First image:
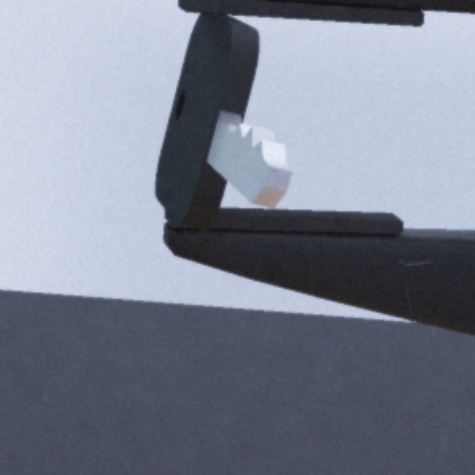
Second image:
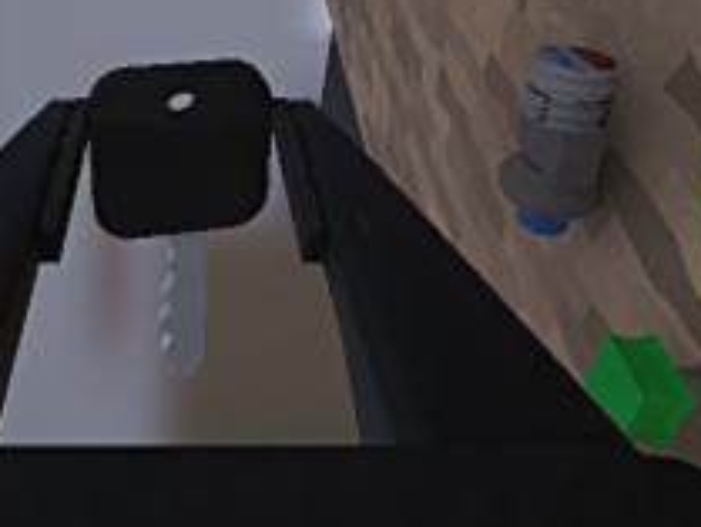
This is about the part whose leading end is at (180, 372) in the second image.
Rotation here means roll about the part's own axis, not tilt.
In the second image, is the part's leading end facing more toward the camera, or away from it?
away

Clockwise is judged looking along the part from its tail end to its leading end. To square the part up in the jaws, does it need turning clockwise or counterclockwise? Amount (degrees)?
clockwise, 11 degrees

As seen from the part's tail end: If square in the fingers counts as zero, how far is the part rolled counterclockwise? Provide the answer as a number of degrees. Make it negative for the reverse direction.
11
